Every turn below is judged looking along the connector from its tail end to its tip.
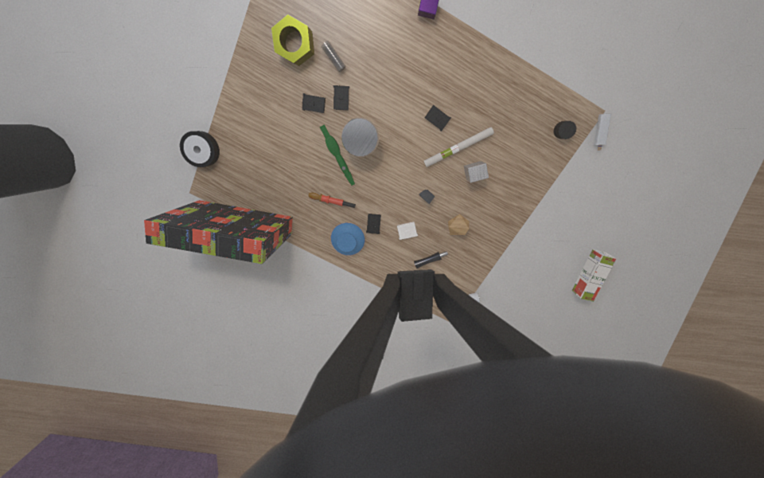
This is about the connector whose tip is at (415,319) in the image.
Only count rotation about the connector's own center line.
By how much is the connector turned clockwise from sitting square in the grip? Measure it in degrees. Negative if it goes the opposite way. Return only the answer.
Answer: -14
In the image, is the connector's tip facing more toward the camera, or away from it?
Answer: Away
